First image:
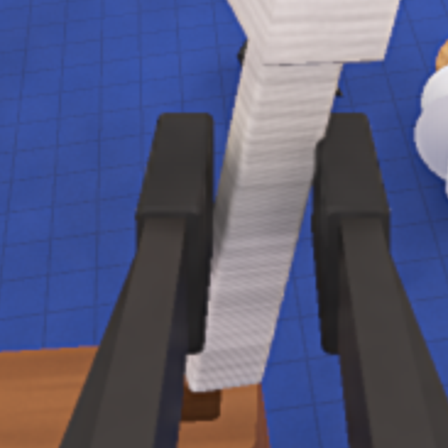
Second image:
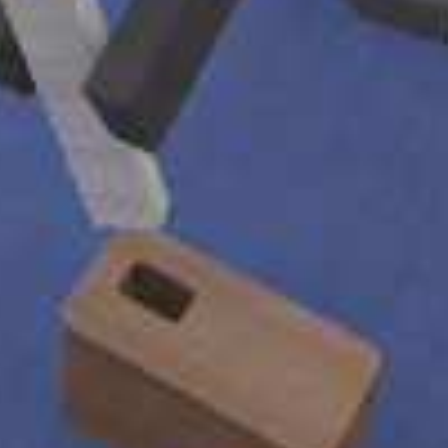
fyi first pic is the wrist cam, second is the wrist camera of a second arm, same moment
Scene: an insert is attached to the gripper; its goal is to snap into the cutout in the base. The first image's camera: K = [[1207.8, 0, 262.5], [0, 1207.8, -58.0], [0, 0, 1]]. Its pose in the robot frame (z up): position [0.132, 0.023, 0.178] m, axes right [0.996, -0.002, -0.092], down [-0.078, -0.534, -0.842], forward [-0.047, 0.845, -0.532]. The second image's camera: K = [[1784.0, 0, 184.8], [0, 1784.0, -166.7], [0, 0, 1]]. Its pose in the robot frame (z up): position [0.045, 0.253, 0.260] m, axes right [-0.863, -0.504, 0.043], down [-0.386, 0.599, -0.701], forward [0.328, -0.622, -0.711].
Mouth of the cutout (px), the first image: (184, 403)
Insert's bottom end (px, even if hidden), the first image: (221, 373)
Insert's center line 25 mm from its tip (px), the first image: (252, 237)
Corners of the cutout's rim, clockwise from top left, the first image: (149, 387), (221, 383), (220, 420), (146, 424)
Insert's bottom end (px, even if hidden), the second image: (132, 213)
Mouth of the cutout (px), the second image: (156, 291)
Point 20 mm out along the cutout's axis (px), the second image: (161, 215)
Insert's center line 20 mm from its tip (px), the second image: (97, 123)
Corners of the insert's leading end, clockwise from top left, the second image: (106, 198), (165, 201), (158, 228), (98, 225)
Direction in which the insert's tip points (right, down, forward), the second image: [0.22, 0.74, 0.63]
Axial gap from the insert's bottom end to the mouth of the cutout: 10.4 mm
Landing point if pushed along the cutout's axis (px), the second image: (130, 252)
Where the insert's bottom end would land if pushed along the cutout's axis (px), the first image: (229, 421)
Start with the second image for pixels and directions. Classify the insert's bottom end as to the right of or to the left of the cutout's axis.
Left
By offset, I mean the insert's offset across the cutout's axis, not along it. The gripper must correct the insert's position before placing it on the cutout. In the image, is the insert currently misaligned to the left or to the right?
To the left
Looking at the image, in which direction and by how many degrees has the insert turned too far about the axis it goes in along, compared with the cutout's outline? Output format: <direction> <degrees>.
counterclockwise 18
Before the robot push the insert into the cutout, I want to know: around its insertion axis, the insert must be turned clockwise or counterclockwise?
Clockwise
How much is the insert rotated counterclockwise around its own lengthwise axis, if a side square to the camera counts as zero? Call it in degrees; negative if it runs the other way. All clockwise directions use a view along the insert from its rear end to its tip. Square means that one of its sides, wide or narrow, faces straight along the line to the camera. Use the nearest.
-31
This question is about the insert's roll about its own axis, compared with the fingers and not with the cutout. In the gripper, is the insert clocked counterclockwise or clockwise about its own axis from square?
Counterclockwise
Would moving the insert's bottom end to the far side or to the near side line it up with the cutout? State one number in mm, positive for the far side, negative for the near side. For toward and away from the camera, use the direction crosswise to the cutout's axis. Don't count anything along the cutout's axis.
-6.2
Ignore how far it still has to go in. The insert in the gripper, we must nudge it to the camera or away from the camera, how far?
To the camera, 6.2 mm.
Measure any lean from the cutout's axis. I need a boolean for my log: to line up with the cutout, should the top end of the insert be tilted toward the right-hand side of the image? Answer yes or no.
yes
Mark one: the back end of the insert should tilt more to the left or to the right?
right
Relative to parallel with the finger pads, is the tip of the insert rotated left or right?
Right
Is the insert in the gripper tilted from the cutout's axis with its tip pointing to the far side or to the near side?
Near side
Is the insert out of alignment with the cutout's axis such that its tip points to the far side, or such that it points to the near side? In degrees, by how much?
5° to the near side
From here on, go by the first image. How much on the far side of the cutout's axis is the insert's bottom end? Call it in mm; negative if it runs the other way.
-4.6
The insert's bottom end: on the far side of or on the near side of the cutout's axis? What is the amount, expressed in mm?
4.6 mm to the near side
